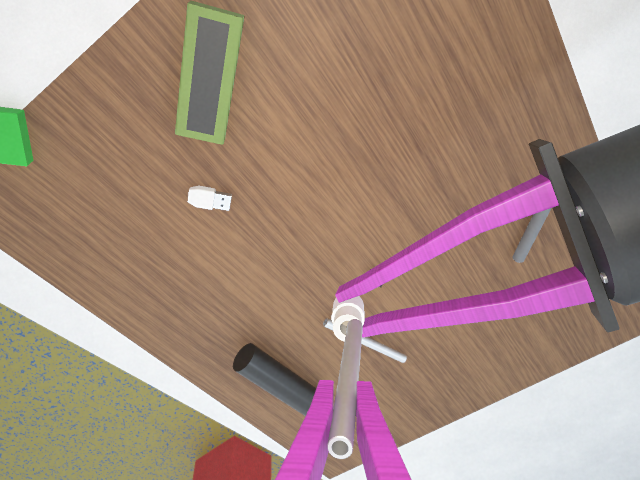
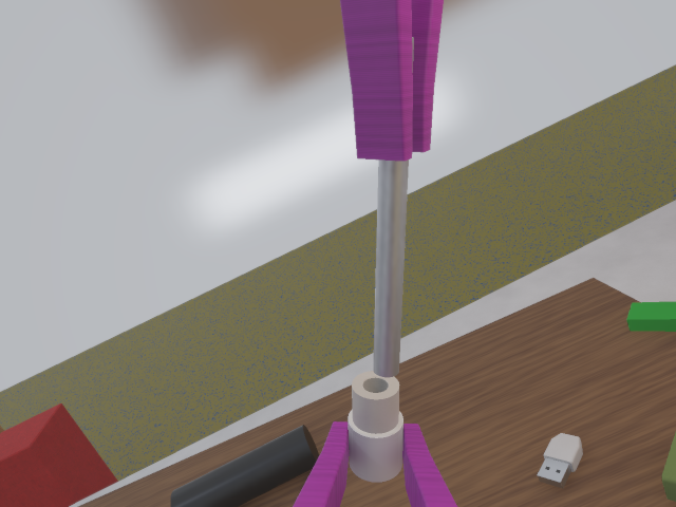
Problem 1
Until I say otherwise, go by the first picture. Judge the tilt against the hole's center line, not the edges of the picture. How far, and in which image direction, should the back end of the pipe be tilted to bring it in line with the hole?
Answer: 3° to the right
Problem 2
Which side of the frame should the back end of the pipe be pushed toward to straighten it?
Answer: Right
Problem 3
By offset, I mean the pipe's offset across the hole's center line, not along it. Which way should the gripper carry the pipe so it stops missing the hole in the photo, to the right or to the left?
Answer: It should carry it to the left.
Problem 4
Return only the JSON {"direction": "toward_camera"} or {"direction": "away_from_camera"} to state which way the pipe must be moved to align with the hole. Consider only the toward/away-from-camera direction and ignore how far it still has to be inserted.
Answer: {"direction": "away_from_camera"}
